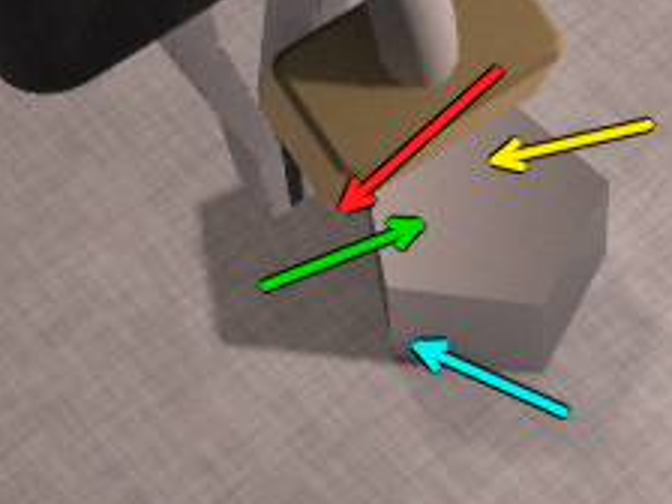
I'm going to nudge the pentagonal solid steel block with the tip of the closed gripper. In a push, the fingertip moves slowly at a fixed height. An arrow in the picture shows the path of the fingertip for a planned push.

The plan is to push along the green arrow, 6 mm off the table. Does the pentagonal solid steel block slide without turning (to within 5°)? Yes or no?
No

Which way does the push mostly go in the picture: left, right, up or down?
right
